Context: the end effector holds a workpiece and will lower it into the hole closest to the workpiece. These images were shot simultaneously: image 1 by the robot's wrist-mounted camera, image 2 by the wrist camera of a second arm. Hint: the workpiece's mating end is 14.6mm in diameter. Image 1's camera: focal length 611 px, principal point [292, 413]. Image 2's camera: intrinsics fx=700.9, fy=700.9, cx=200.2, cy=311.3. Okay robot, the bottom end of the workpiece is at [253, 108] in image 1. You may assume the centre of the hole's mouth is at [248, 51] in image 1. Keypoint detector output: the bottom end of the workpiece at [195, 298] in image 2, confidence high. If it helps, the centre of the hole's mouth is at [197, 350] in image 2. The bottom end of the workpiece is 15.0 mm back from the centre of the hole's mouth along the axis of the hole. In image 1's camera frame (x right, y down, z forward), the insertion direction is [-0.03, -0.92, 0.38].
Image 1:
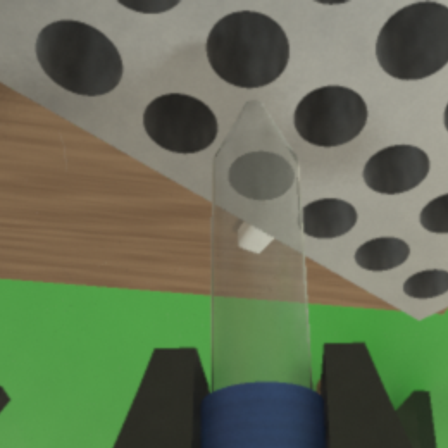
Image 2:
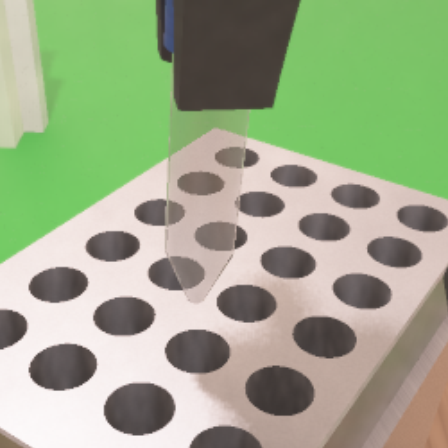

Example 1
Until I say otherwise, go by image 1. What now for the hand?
Tilt the workpiece's rear end 3 degrees towards the camera, pivoting on its tip. Move the workpiece 0.9 mm left and 0.6 mm away from the camera. Then guide it straight in.
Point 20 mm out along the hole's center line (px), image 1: [248, 133]
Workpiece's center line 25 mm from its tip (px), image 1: [257, 228]
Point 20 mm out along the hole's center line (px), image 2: [199, 283]
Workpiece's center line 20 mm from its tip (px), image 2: [201, 221]
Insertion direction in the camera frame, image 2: [-0.02, 0.77, 0.64]
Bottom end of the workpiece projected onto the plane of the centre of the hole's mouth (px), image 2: [194, 348]
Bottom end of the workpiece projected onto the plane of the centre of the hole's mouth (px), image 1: [253, 48]
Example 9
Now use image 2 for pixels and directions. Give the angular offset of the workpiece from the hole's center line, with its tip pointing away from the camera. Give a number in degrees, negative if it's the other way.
-1
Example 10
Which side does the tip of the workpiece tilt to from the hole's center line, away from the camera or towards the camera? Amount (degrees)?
1 degree towards
